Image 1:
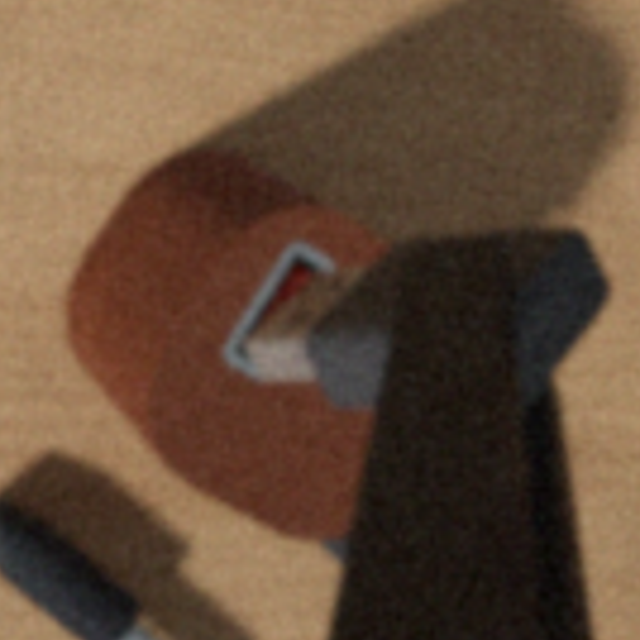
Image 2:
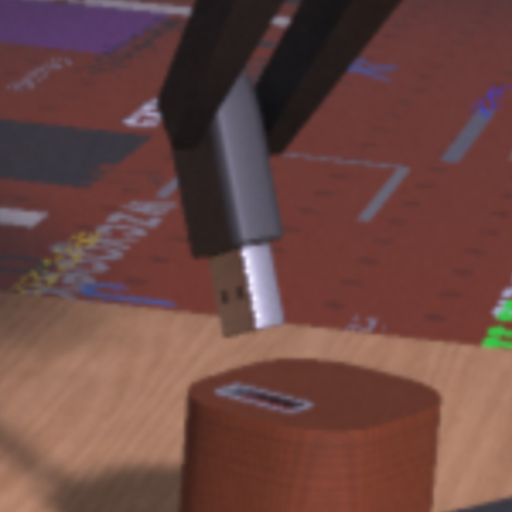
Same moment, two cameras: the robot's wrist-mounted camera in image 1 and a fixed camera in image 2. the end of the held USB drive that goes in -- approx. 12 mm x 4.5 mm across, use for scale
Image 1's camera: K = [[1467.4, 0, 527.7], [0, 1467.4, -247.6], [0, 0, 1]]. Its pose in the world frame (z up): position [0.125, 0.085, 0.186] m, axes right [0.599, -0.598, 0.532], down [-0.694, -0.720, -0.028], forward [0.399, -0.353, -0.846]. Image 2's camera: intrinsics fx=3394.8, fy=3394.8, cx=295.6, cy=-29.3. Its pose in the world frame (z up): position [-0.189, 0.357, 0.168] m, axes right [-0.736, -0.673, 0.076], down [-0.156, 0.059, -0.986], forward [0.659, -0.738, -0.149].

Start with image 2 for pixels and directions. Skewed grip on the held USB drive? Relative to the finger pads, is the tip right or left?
right

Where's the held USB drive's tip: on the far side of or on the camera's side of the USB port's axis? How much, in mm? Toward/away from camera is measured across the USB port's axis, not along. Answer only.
camera's side, 3.4 mm

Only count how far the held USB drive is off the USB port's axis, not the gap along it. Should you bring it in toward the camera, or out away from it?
Out away from it

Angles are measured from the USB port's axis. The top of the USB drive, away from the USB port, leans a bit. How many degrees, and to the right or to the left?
15° to the left

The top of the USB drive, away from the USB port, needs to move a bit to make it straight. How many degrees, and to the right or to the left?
15° to the right

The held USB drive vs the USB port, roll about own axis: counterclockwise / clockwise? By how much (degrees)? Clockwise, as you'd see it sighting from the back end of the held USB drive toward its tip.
clockwise, 28°

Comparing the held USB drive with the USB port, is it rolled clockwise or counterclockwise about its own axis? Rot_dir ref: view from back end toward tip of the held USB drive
clockwise

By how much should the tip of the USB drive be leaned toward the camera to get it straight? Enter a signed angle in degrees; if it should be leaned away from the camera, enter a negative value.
-16°

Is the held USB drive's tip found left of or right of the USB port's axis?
left
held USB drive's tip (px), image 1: [291, 323]
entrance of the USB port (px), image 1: [280, 310]
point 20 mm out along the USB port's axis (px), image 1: [358, 370]
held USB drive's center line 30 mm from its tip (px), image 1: [501, 314]
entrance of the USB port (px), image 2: [263, 398]
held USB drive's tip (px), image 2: [253, 331]
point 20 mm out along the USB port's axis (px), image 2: [274, 264]
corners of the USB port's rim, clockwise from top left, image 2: [220, 392], [239, 386], [307, 404], [289, 410]
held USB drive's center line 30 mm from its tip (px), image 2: [214, 127]
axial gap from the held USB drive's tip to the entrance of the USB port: 10.8 mm
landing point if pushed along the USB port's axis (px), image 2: [248, 403]
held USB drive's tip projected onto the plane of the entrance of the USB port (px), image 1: [252, 294]

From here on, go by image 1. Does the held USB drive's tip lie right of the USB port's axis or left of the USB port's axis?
left

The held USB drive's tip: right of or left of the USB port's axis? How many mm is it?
left, 3.3 mm
